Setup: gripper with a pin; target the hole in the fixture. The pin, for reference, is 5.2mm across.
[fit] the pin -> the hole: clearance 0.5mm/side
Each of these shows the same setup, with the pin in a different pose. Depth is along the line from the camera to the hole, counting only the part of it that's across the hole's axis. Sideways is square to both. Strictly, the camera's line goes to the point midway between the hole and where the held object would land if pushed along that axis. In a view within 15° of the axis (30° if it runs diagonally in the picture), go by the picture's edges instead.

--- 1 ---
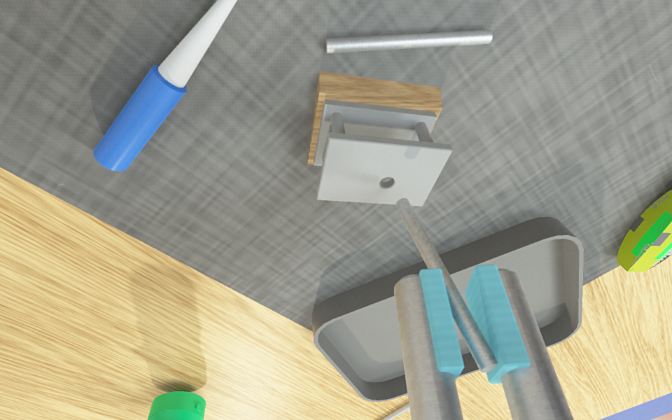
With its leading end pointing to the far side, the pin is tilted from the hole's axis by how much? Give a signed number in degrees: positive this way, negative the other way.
1

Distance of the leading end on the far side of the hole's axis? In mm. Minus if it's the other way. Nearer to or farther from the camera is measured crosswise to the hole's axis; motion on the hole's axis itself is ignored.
1

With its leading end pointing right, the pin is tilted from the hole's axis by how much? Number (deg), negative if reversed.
-9

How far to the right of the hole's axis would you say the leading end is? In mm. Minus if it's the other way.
4

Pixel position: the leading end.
(402, 202)

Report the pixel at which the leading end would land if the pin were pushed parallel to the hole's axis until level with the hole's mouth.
(396, 182)

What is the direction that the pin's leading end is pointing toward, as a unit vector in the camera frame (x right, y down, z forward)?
[-0.23, -0.68, 0.69]

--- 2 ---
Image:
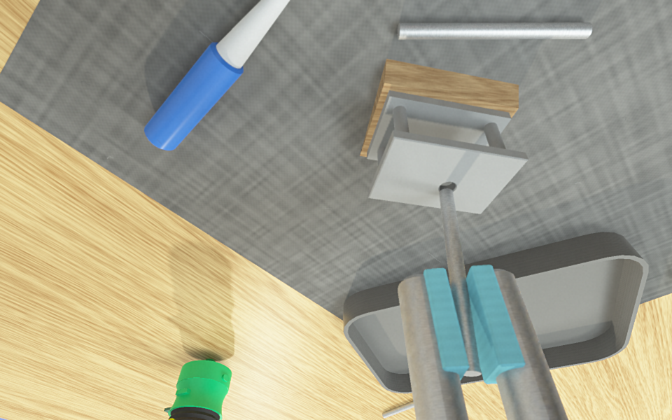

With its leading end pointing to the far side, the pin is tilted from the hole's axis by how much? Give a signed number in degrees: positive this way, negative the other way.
3

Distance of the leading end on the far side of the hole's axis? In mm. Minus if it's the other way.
2

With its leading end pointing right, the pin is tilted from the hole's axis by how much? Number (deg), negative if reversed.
3

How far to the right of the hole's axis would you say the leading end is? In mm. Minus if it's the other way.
-1

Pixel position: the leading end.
(445, 193)

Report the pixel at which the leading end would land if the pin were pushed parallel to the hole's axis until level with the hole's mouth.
(445, 192)

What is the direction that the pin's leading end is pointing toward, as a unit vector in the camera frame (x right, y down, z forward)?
[0.09, -0.77, 0.63]

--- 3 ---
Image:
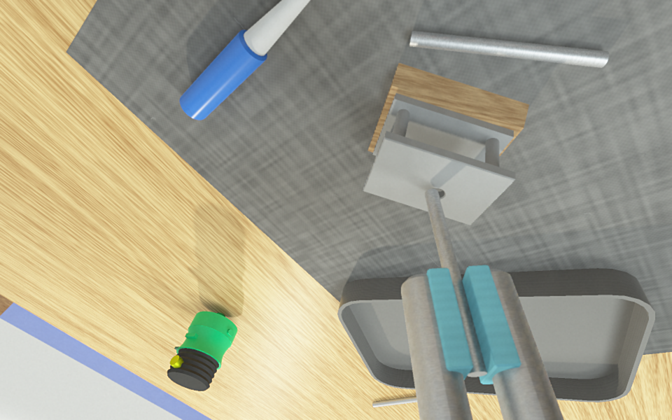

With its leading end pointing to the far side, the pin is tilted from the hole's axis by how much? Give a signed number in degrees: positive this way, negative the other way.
2

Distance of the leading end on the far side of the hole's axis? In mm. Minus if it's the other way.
-3

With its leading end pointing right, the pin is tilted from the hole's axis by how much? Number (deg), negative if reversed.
-16

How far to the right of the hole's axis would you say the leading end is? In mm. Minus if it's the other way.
-2

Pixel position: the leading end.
(431, 193)

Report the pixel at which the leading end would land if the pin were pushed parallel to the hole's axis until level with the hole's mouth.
(431, 188)

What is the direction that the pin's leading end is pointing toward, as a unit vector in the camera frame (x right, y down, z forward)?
[-0.02, -0.77, 0.63]
